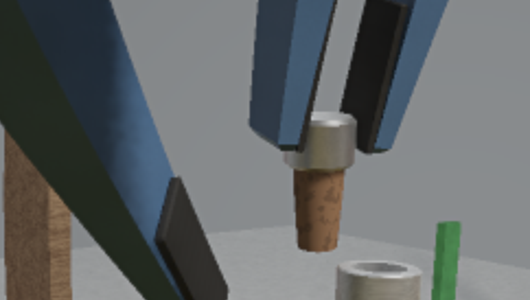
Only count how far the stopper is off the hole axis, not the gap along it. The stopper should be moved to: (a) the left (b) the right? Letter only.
b
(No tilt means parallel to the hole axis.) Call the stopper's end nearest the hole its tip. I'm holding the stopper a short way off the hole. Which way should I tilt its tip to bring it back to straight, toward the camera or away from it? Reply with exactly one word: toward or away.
toward
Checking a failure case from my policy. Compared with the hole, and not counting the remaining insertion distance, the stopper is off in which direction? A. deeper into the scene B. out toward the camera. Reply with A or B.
A
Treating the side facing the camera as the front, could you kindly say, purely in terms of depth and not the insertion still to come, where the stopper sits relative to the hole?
Behind it
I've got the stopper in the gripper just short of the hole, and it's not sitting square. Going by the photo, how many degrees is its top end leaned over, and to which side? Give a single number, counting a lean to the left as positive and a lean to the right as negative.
2°
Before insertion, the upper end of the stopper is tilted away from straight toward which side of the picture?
Left
